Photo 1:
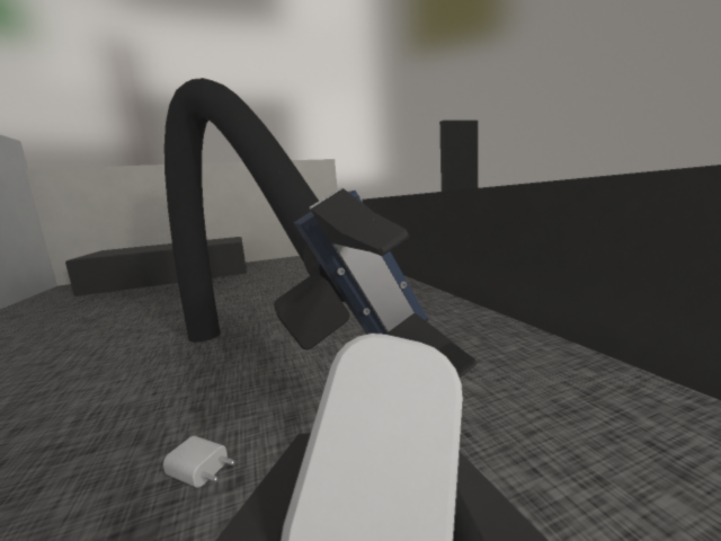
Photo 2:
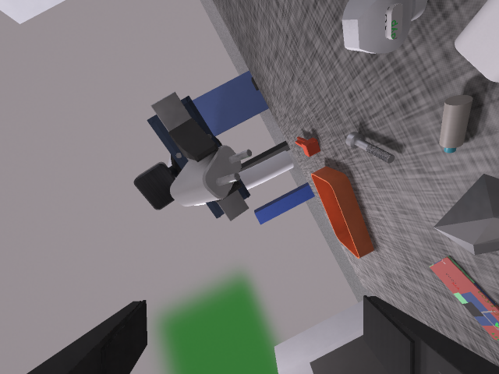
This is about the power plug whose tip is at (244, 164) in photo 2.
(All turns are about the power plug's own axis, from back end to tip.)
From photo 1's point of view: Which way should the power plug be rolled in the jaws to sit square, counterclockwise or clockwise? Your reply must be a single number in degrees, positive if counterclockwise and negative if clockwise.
14.9
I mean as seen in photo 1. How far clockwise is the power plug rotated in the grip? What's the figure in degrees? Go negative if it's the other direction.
14.9
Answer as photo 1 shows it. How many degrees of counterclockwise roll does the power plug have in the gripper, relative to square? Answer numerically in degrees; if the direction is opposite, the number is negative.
-14.9
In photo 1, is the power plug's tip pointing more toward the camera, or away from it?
away
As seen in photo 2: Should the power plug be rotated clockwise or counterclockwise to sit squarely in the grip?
clockwise
